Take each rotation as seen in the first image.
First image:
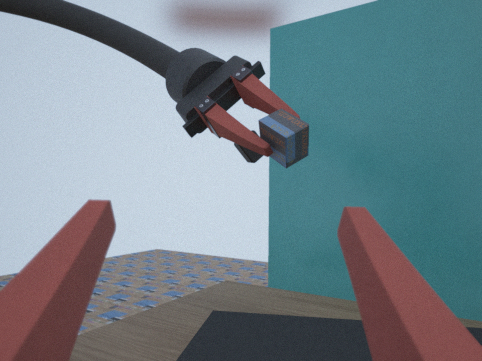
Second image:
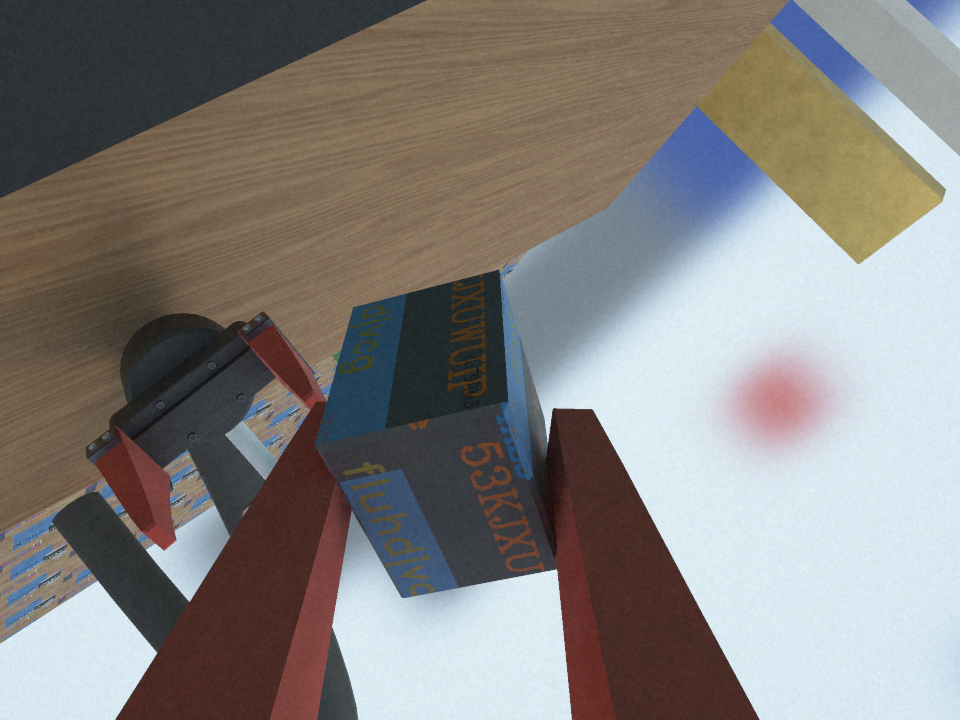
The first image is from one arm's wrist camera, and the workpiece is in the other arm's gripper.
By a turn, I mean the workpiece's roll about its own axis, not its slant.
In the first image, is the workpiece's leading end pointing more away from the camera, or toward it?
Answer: Toward
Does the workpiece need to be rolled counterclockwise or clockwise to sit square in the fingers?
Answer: Counterclockwise
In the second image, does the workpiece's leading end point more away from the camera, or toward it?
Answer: Away
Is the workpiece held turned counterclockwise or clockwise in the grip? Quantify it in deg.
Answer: 18° clockwise
